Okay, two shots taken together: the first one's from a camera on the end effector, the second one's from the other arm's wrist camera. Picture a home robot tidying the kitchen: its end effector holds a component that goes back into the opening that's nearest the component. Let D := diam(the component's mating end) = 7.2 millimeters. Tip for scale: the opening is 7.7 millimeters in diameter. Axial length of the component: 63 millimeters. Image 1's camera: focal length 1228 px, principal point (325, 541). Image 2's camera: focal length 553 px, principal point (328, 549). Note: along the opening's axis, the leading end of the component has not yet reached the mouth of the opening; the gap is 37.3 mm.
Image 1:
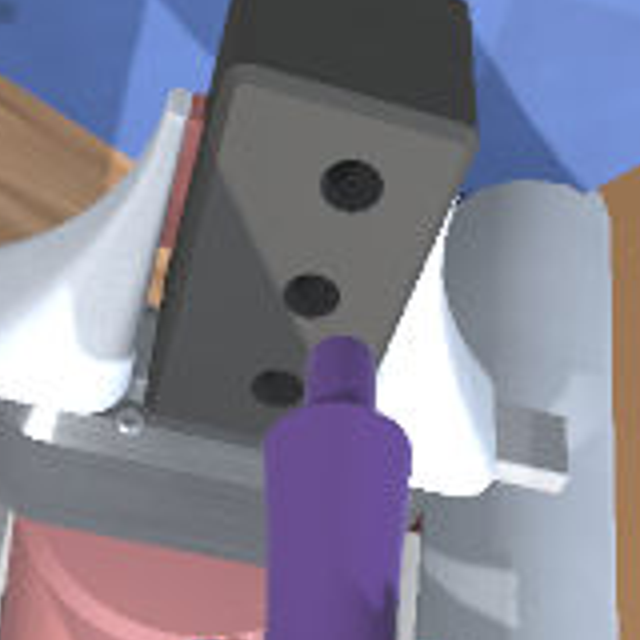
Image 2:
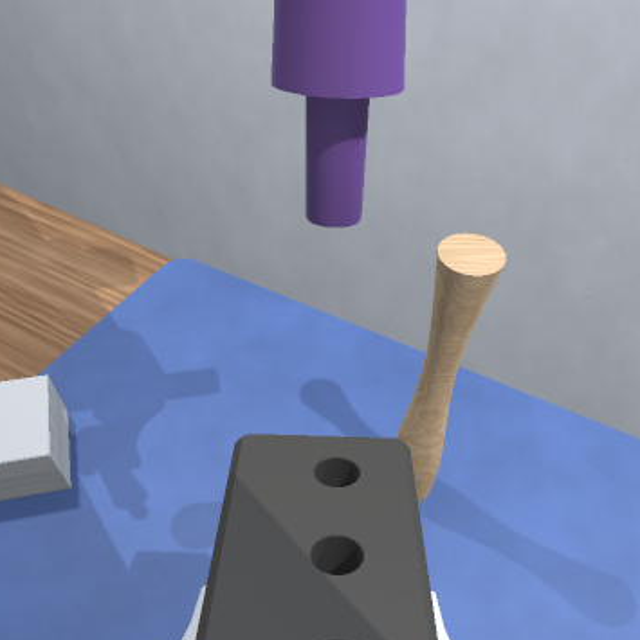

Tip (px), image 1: (341, 360)
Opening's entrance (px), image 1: (351, 187)
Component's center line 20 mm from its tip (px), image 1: (335, 509)
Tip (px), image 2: (333, 218)
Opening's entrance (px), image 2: (337, 471)
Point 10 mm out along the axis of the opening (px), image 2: (339, 422)
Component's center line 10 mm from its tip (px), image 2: (336, 121)
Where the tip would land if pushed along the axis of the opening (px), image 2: (326, 451)
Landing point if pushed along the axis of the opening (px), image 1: (349, 146)

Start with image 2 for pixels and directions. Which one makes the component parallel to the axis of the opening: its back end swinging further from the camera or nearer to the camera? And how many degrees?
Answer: 0°

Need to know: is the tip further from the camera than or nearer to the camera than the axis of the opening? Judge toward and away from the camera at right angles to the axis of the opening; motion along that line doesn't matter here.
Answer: Further

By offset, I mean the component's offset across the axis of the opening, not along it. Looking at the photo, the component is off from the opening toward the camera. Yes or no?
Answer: No

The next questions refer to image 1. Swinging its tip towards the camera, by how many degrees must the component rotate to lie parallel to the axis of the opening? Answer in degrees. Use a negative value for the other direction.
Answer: 0
